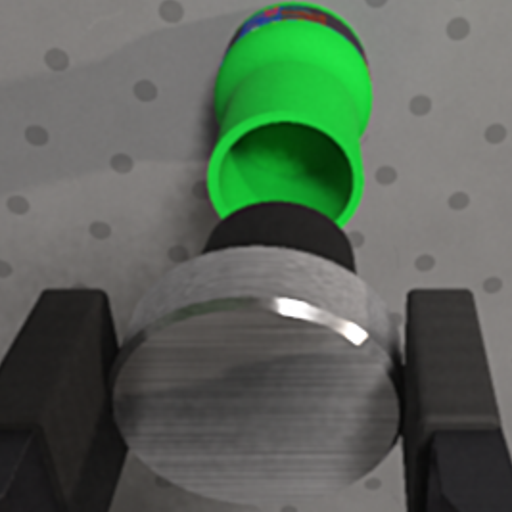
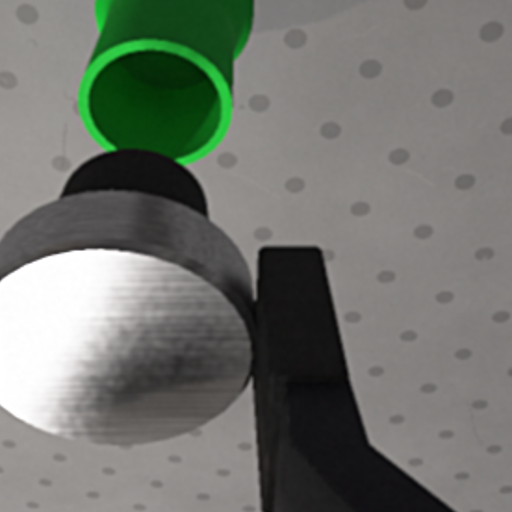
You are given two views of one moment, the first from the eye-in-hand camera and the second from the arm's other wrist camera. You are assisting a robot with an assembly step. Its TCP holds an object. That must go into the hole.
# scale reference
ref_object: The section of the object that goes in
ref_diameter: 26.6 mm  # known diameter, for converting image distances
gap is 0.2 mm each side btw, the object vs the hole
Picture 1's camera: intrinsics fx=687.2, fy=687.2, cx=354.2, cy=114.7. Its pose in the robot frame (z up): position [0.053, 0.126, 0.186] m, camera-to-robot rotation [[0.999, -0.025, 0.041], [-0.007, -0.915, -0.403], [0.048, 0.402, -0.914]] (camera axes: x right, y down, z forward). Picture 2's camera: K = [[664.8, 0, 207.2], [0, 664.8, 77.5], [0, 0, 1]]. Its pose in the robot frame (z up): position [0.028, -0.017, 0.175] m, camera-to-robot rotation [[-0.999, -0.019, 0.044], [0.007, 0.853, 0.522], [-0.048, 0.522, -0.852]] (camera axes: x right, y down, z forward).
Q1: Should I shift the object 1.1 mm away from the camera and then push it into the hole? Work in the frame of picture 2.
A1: No. That move goes the wrong way. Swing the object's rear end 4.4° away from the camera, pivoting on its leading end. Shift the object 1.1 mm towards the camera. Then push it straight in.
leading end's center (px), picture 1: (279,262)
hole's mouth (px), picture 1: (286,182)
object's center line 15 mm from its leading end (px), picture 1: (269,331)
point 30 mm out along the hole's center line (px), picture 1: (278,274)
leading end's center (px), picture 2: (134,209)
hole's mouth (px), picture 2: (154,108)
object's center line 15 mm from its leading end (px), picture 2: (124,275)
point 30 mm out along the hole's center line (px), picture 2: (133,211)
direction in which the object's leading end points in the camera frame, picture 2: [0.00, -0.46, 0.89]
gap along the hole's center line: 28.3 mm
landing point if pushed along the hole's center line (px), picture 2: (154,112)
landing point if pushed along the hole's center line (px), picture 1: (287,177)
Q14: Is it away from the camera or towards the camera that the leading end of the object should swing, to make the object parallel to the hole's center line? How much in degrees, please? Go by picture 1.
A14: 4.2° away
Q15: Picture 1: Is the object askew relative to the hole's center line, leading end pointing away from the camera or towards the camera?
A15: towards
